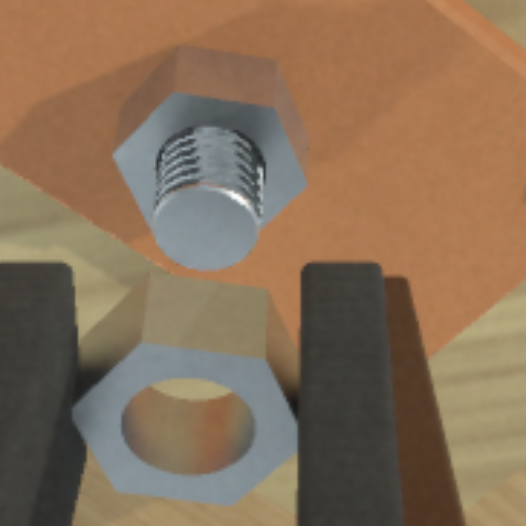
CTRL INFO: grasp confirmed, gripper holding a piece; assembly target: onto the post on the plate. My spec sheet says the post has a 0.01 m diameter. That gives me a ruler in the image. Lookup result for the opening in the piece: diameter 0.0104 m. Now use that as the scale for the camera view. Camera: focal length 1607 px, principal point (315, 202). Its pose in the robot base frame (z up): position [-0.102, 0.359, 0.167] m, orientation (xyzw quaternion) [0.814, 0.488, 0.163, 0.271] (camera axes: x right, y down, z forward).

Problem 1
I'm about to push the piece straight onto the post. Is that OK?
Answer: Yes. It's lined up and straight, so push it straight on.
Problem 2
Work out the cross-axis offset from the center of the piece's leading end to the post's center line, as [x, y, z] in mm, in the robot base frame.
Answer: [-0.1, 0.1, 0.0]
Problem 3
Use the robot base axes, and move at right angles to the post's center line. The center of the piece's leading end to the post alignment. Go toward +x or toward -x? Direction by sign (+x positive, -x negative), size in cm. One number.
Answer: -0.01
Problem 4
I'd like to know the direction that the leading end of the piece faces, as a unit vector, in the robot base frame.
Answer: [0.00, -0.01, -1.00]
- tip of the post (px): (205, 230)
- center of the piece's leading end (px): (194, 353)
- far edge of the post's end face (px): (201, 272)
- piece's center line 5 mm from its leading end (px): (191, 396)
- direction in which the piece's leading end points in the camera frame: [-0.01, -0.60, 0.80]
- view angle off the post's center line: 38°
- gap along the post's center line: 1.60 cm
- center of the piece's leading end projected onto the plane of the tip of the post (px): (205, 232)
